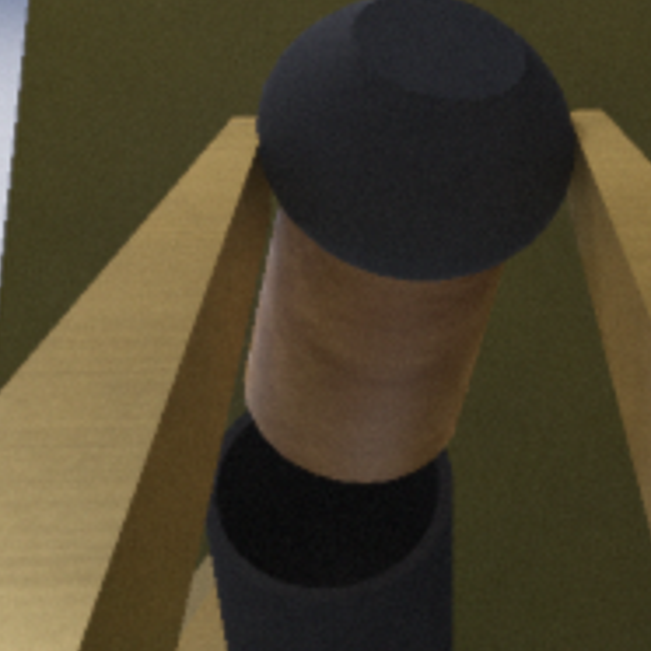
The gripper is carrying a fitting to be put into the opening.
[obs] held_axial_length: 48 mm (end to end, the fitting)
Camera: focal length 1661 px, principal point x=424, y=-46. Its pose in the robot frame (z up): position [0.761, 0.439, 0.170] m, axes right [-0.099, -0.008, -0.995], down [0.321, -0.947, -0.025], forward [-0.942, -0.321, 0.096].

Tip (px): x=350, y=398
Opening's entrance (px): x=328, y=484
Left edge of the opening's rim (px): x=215, y=495
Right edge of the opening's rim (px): x=439, y=473
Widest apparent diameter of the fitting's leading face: 206 px
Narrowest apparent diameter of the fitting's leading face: 155 px
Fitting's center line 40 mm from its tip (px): x=422, y=110
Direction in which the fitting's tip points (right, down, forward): [-0.20, 0.83, 0.52]
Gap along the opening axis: 13 mm
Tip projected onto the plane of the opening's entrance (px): x=354, y=466
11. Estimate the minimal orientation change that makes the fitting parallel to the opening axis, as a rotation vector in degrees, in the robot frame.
[11, -4, -8]
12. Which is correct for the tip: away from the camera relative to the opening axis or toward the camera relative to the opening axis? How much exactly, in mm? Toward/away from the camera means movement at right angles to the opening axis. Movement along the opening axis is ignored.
Away, 2 mm
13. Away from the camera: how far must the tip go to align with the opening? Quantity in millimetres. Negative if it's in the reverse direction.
-2
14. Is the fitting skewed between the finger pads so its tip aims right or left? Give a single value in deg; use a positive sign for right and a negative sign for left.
-12.0
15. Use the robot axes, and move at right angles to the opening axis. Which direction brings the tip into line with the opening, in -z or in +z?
+z
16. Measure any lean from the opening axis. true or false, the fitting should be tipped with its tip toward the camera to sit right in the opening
false
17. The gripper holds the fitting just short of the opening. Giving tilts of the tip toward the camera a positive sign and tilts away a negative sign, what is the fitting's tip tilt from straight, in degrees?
+5.6°
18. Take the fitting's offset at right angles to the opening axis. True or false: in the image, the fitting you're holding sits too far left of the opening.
False
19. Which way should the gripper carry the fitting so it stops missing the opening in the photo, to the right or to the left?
It should carry it to the left.
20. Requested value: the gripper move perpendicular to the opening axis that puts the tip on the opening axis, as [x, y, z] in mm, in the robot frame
[2.5, -0.8, 2.7]
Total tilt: 13.7°
